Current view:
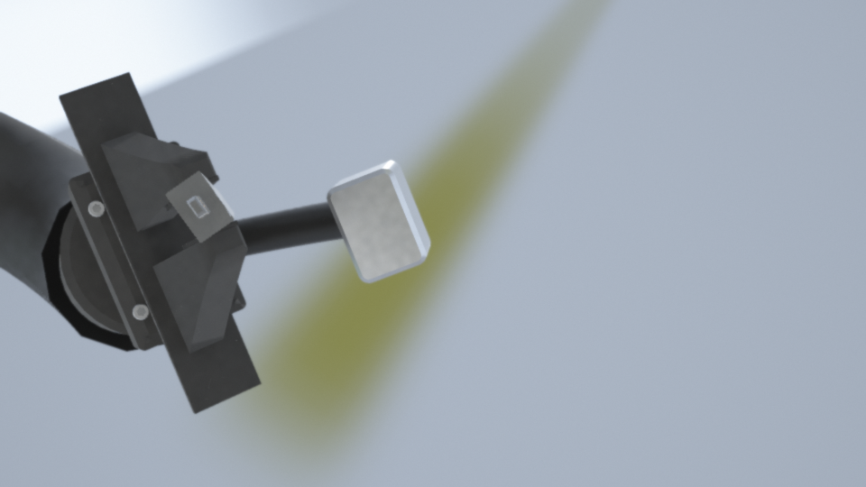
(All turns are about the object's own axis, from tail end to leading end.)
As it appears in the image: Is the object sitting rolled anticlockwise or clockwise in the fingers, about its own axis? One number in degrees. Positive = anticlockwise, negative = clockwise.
13
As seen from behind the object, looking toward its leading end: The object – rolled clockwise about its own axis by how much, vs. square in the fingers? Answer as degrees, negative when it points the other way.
13
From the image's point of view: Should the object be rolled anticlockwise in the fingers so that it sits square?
no
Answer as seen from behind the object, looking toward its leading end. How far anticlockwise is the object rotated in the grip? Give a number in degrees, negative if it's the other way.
-13
